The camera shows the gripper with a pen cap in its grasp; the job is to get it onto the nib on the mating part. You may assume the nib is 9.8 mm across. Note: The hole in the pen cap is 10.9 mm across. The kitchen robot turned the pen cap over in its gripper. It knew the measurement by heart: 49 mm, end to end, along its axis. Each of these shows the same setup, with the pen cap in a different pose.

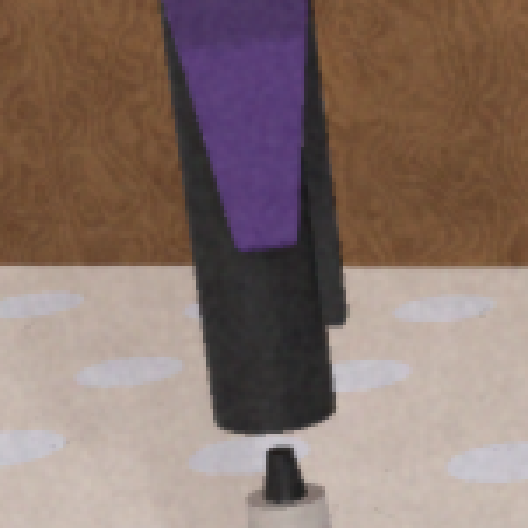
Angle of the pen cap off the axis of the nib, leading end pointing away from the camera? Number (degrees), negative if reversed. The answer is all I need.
0
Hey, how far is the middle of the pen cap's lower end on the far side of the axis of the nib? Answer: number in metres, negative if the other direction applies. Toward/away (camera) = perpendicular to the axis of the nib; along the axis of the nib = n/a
0.0000
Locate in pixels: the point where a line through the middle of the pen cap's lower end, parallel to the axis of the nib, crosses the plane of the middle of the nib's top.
(279, 449)
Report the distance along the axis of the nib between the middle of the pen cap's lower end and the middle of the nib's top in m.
0.0038 m

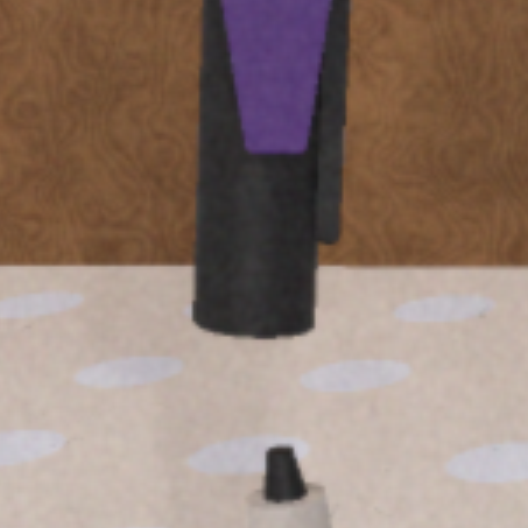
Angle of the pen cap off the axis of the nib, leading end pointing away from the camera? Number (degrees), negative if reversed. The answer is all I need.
-2
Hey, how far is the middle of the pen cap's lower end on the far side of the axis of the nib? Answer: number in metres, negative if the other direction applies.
0.0067
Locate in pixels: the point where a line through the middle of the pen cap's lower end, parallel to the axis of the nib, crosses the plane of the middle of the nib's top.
(267, 433)
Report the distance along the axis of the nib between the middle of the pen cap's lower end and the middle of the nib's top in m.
0.0125 m

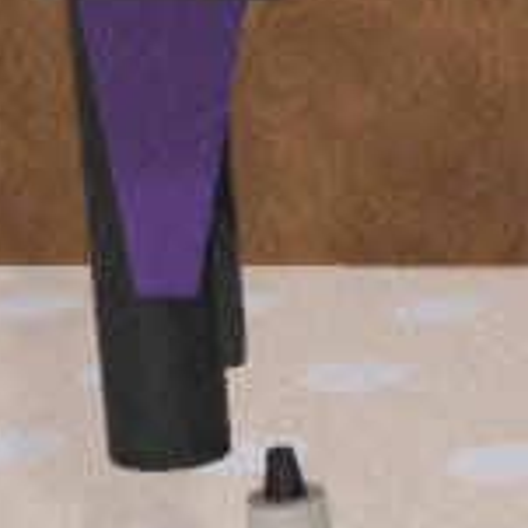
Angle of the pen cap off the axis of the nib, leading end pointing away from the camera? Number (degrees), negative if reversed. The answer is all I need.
-2
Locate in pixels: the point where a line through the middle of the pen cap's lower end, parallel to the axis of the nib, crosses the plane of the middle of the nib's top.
(171, 460)
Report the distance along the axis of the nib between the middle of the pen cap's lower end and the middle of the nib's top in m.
0.0005 m

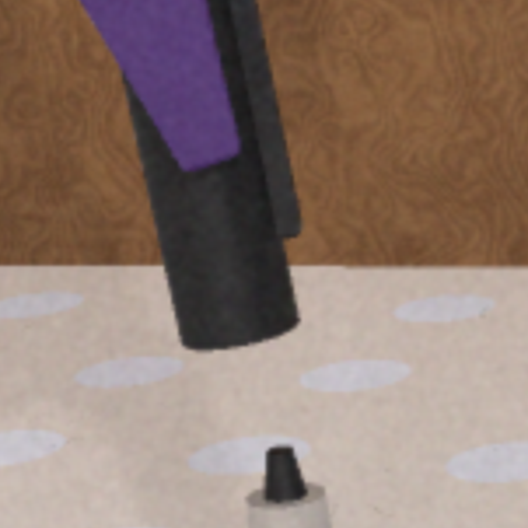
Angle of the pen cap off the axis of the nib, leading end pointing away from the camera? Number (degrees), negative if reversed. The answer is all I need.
-2
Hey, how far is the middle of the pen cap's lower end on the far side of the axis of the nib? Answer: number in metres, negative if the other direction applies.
0.0080
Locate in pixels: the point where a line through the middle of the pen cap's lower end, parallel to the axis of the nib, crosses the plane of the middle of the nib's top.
(253, 431)
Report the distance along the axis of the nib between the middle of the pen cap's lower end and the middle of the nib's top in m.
0.0113 m

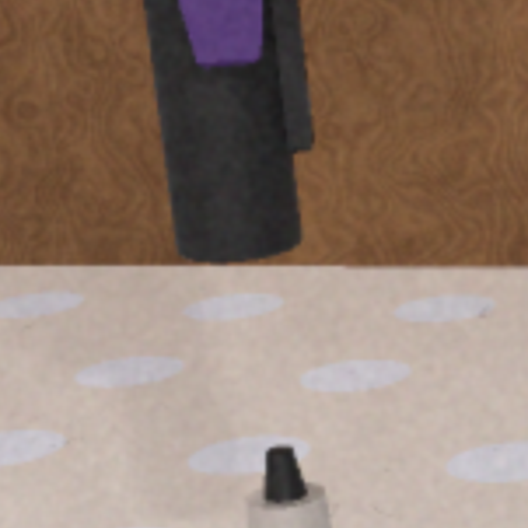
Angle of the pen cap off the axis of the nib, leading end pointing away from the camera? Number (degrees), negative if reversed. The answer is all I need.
1
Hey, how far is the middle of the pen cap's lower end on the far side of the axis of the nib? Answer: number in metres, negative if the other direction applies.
-0.0015
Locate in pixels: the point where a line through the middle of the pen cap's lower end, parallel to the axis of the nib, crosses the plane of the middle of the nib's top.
(266, 455)
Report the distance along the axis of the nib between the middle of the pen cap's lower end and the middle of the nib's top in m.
0.0233 m

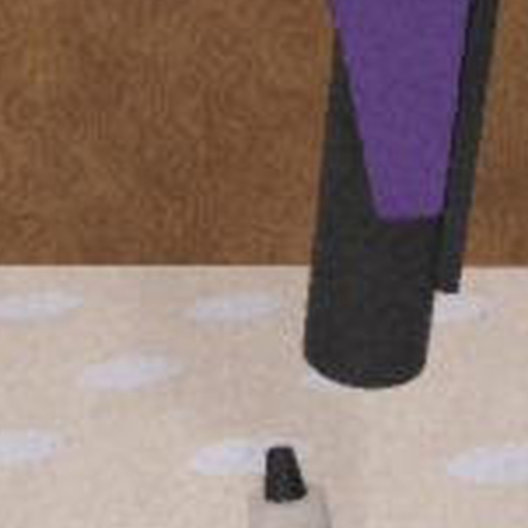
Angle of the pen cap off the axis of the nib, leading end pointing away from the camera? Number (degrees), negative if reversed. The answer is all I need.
18
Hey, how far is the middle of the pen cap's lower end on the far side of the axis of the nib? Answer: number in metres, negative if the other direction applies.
-0.0036
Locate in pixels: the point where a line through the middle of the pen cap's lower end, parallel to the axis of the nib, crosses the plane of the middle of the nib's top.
(374, 449)
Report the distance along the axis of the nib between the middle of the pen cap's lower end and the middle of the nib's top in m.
0.0105 m

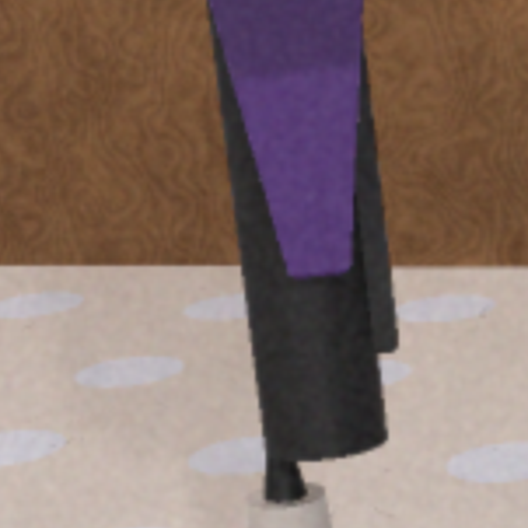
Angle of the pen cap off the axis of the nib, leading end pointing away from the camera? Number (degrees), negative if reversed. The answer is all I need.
-4
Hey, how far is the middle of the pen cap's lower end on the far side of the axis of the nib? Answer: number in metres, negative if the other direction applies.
-0.0041
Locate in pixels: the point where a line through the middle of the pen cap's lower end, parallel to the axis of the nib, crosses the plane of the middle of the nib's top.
(328, 455)
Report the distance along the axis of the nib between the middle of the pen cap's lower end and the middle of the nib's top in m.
0.0011 m

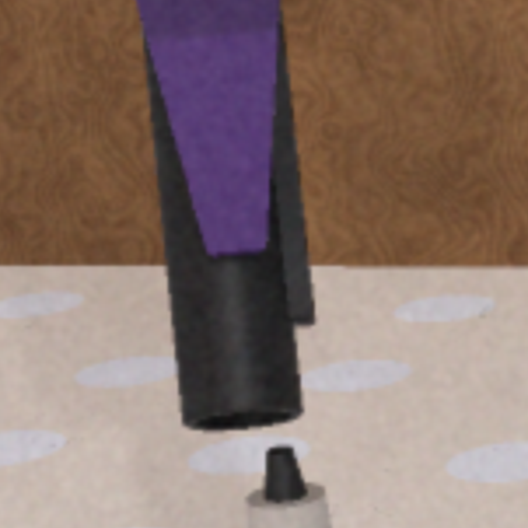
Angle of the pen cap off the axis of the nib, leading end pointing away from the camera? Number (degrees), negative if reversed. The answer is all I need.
-26
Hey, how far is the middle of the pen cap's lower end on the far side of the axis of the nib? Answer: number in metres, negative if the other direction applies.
0.0030
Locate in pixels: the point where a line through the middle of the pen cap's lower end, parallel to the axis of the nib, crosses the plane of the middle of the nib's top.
(246, 445)
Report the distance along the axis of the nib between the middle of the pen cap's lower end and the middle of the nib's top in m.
0.0029 m
